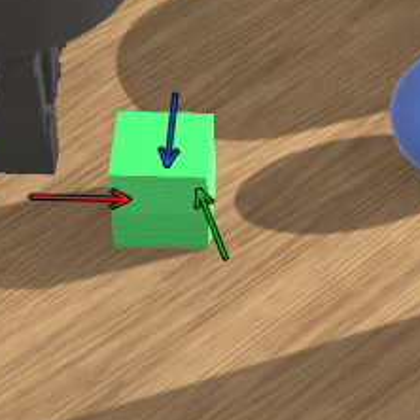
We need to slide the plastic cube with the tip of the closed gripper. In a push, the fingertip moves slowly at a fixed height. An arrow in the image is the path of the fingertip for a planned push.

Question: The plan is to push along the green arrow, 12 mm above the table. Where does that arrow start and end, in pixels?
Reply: From (225, 258) to (198, 190)

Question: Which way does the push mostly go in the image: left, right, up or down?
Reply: up

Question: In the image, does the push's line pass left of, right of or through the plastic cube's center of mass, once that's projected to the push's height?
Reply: Right of it

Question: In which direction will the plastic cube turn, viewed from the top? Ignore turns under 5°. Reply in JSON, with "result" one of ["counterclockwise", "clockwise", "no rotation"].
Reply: {"result": "counterclockwise"}
